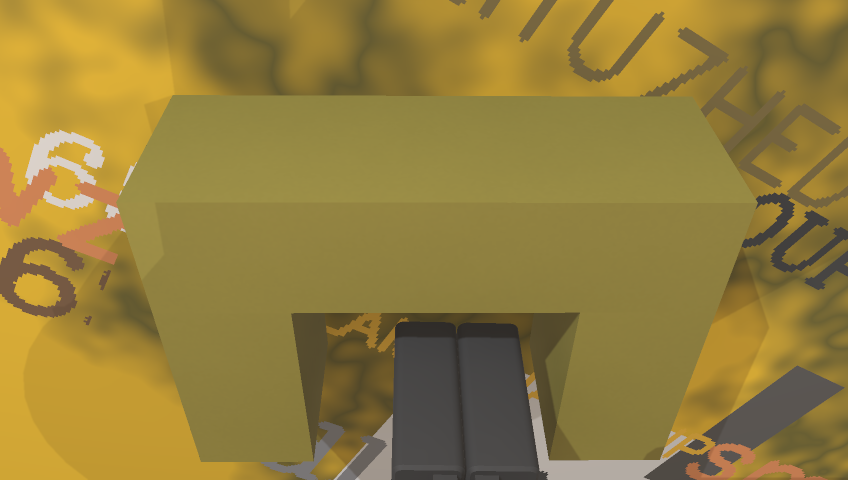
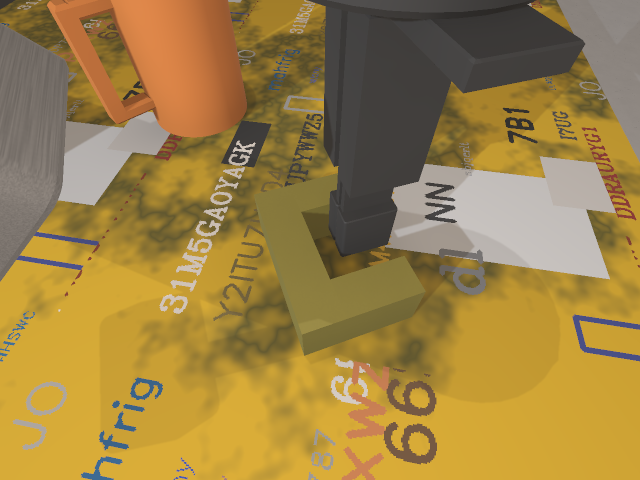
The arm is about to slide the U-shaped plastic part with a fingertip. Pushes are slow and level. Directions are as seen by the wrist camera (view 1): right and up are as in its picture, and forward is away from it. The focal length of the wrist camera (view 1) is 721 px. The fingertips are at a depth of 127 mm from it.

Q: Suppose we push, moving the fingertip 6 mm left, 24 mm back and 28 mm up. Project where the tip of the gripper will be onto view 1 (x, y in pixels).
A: (413, 203)

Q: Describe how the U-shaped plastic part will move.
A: It slides along with almost no turn.

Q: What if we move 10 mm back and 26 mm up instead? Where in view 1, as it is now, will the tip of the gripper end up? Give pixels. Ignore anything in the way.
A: (454, 221)

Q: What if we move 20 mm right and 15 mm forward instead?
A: (553, 357)

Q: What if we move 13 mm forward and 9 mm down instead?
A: (447, 407)
